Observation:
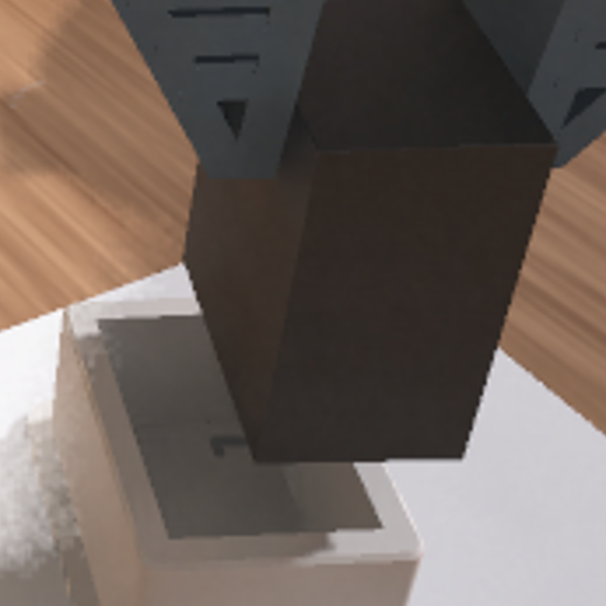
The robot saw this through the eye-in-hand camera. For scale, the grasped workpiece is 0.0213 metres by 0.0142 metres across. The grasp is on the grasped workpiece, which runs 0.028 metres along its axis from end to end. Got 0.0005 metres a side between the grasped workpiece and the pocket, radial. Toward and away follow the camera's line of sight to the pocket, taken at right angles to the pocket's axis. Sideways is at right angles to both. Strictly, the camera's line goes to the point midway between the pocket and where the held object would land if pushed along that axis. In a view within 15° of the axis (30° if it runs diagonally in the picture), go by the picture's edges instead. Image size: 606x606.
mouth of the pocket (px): (229, 416)
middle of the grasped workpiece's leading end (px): (312, 352)
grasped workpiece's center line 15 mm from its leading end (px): (346, 199)
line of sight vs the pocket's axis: 45°
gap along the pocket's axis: 5.9 mm
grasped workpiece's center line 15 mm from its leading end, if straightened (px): (346, 199)
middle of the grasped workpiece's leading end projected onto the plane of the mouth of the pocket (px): (300, 407)
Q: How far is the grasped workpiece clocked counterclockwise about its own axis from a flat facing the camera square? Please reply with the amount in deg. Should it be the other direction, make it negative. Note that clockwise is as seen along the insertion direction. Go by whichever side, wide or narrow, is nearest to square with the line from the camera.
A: 24
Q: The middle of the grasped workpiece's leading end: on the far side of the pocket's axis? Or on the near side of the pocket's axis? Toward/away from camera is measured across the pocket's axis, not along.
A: far side
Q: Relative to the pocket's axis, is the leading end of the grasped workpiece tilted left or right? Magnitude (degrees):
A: 0°
